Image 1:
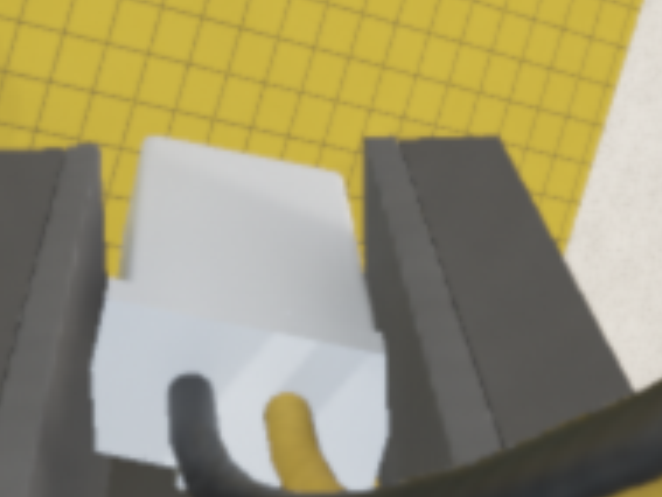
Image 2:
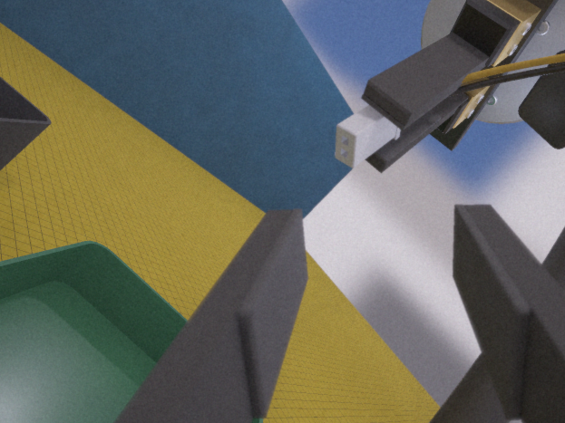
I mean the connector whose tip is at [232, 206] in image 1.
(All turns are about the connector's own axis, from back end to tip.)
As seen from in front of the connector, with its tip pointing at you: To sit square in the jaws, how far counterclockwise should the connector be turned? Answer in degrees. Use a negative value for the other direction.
-14.0
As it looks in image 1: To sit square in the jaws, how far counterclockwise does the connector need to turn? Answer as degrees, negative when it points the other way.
+14.0
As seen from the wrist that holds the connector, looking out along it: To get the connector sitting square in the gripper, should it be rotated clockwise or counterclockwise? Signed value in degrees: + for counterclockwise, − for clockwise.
+14.0
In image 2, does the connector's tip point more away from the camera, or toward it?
Toward
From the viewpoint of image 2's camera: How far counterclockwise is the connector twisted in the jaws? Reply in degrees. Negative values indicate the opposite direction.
+14.0
